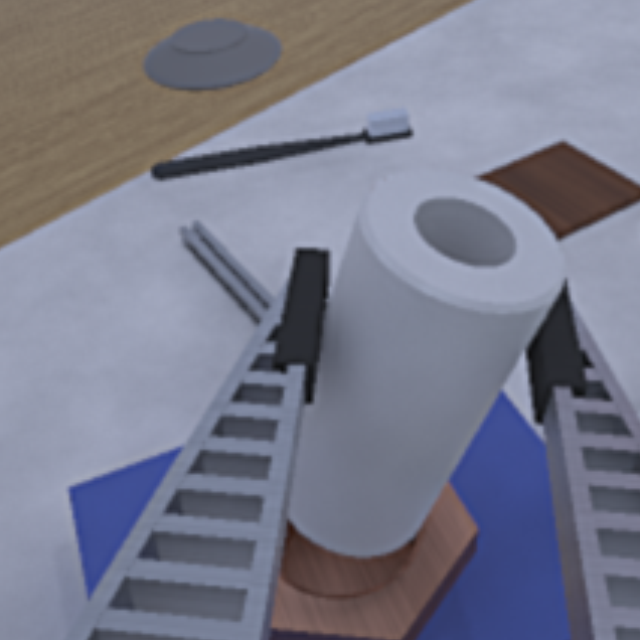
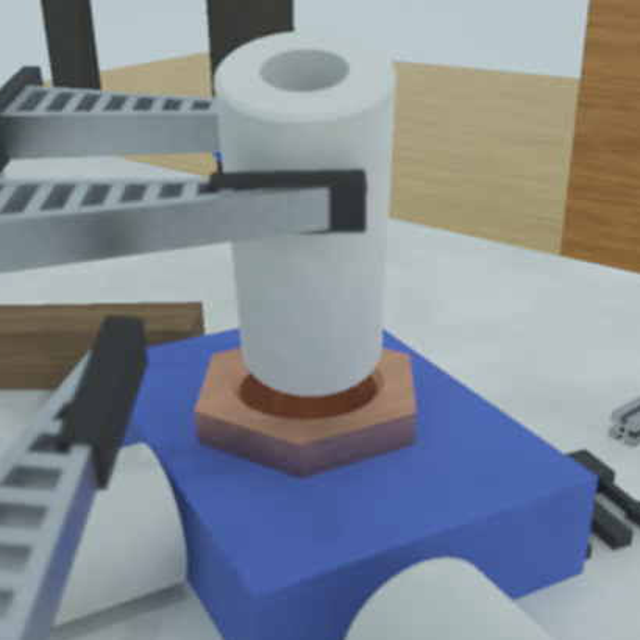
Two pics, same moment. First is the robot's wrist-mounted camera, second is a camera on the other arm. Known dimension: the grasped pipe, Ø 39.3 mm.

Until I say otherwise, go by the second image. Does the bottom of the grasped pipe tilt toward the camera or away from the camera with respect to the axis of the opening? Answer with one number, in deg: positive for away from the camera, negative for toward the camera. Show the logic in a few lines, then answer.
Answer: If it were straight, the grasped pipe would be seen about 64° from end-on
It's seen about 46° from end-on
Its top leans 64 - 46 = 18° toward the camera, so its bottom points away from the camera
Answer: 18
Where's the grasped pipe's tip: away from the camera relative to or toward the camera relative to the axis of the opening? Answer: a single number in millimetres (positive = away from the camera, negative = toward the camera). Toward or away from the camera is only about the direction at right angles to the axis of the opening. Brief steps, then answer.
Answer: The second image: bottom at [311, 344], opening at [307, 381]
The first image: bottom at [351, 483], opening at [340, 518]
Let g be the gap along the axis, d the offset away from the second image's camera, and s the offset to the right in the second image
s ≈ 1.4 mm
In the second image it looks 10.2 mm out along the axis: 0.88 g + 0.47 d = 10.2
In the first image it looks 3.8 mm across the axis (right is positive): -0.98 d + 0.18 s = 3.8
Solving: g = 13.5 mm, d = -3.6 mm
Answer: -3.6
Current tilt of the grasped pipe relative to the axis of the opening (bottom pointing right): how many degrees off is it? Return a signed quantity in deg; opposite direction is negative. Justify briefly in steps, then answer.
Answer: Bottom at [311, 344]
50 mm back along its center line: [307, 195]
If it were straight, that would be at [307, 168]
The difference has a component of 0.8 px left
At about 4.03 px/mm, that's 0.8 / 4.03 = 0.2 mm
Its top leans asin(0.2 / 50) = 0° that way
Answer: 0
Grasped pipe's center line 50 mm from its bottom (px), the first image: [411, 349]
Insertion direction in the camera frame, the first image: [0.08, 0.75, 0.65]
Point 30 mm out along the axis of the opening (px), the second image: [305, 285]
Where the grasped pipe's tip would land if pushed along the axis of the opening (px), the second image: [312, 387]
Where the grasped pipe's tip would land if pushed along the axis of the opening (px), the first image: [354, 513]
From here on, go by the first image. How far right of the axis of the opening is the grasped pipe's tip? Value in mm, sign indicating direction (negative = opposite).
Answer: 3.8
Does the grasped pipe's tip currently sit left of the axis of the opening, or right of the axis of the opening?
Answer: Right
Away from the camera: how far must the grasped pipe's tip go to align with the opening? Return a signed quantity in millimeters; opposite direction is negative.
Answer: -0.8
